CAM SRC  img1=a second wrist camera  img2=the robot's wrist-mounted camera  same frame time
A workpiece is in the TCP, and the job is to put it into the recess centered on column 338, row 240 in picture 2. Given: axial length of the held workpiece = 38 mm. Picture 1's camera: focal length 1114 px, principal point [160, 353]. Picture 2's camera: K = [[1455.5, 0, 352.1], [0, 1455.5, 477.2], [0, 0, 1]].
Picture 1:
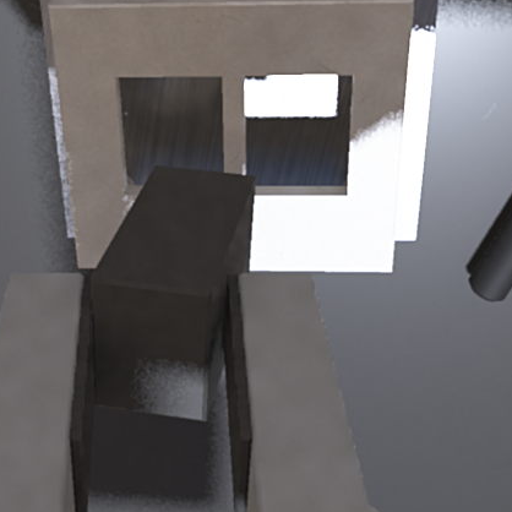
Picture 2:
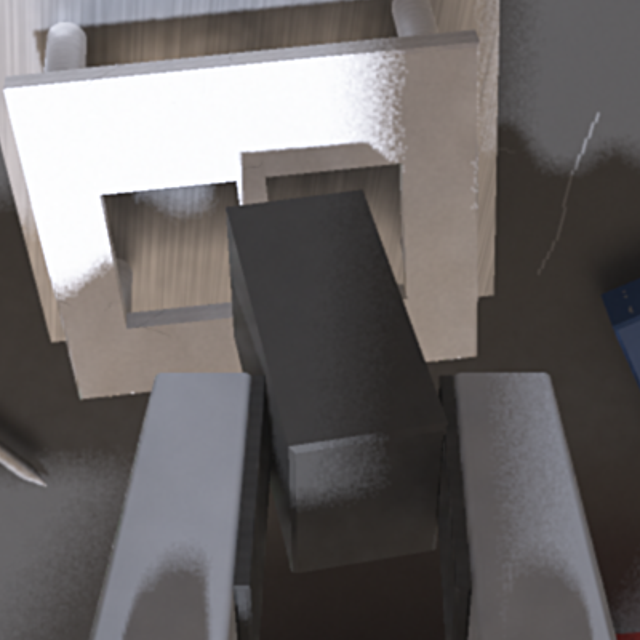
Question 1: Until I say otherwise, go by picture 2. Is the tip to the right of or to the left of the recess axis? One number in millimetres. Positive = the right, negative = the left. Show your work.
Tip at [295, 262], recess at [338, 240]
Gap along the axis ≈ 14.9 mm
Pushed straight in, it lands at [286, 191]
Its miss has a component of 45.2 px to the left
Scale that way ≈ 7.89 px/mm
Offset = 45.2 / 7.89 = 5.7 mm
=> -5.7

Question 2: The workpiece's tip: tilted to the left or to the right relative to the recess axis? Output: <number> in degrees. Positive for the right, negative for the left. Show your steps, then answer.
Tip at [295, 262]
30 mm back along its center line: [350, 448]
If it were straight, that would be at [317, 436]
The difference has a component of 31.7 px to the right
At about 9.66 px/mm, that's 31.7 / 9.66 = 3.3 mm
Its rear end leans asin(3.3 / 30) = 6° that way, so its tip points to the left
=> -6

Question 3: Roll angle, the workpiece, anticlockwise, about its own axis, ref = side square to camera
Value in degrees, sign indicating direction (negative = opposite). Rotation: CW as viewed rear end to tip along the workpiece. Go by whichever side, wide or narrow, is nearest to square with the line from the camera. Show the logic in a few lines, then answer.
Across its tip, its midline runs from [233, 271] to [355, 254]
Square to the camera, that would run from [235, 280] to [354, 245]
So it's rolled about 12° clockwise
=> -12

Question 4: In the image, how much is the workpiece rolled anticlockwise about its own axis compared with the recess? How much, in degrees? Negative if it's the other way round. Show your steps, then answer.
Across its tip, its midline runs from [233, 271] to [355, 254]
Matched to the recess, that would run from [233, 273] to [355, 252]
So it's rolled about 3° clockwise
=> -3

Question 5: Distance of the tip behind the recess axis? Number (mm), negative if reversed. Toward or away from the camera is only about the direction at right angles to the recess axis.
-8.5

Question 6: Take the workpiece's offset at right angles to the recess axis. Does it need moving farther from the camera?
Yes.

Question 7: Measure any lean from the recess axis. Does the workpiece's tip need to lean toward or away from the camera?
It needs to lean away from the camera.

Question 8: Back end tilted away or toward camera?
away
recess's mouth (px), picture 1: [171, 138]
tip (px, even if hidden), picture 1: [203, 227]
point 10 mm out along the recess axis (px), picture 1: [165, 166]
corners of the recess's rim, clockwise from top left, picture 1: [115, 77], [222, 76], [224, 195], [124, 195]
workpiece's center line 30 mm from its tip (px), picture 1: [162, 322]
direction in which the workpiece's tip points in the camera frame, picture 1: [0.22, -0.52, 0.82]
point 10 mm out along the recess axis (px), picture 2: [346, 287]
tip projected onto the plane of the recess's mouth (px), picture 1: [210, 182]
